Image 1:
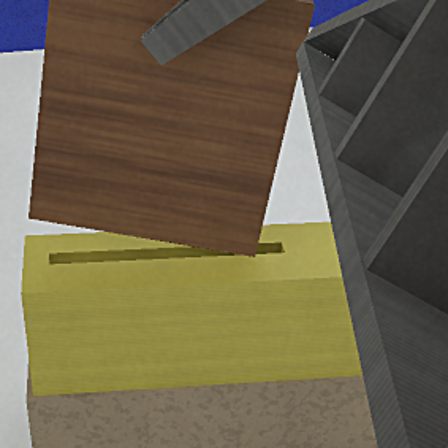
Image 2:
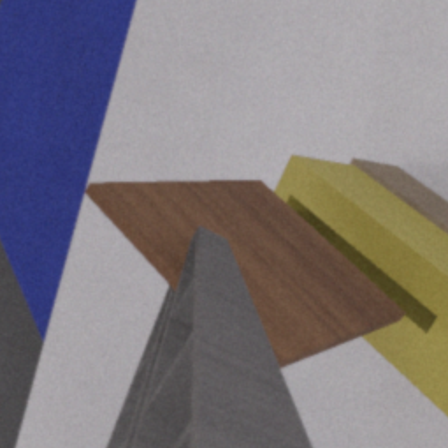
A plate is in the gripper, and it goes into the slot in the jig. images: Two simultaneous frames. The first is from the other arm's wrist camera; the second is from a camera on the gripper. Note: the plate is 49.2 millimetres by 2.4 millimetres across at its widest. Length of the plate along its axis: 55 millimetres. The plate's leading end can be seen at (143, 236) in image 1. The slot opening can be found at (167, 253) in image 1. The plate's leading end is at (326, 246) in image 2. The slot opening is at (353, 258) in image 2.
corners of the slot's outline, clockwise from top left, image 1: (48, 253), (281, 242), (285, 252), (48, 264)
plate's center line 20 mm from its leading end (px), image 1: (157, 150)
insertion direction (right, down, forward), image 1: [-0.02, 0.80, 0.59]
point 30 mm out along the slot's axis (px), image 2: (265, 256)
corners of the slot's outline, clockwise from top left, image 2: (290, 193), (437, 316), (426, 334), (282, 209)
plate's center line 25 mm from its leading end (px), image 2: (265, 256)
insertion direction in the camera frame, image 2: [0.67, 0.04, 0.74]
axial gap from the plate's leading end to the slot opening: 4.6 mm
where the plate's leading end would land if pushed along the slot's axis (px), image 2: (338, 246)
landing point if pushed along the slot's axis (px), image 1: (144, 254)

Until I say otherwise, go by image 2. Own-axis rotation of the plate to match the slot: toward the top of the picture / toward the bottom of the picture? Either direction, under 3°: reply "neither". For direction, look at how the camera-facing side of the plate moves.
up

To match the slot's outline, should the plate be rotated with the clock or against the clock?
against

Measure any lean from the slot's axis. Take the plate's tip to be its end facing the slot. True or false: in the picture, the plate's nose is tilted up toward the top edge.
True

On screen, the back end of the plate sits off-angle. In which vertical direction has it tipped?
Down

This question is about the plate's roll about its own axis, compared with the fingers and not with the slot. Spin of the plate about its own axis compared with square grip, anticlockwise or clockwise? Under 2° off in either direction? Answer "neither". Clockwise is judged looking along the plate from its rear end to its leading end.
neither

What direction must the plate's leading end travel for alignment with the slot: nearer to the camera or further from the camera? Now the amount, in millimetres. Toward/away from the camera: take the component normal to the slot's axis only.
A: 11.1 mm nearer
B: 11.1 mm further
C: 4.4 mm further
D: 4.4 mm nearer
D

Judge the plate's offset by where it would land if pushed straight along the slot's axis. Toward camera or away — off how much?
4.4 mm away from the camera.

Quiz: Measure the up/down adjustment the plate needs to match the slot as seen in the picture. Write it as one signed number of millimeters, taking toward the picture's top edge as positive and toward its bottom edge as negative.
-2.6 mm

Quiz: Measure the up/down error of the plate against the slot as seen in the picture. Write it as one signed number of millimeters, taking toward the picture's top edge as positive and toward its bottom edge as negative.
+2.6 mm

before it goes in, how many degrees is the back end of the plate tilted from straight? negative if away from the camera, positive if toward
+9°

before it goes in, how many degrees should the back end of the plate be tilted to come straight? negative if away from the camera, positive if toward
-9°

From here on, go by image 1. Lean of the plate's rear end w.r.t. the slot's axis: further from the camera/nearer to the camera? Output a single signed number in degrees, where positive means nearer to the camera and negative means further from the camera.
0

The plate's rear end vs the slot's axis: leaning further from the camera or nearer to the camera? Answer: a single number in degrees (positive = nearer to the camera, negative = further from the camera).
0
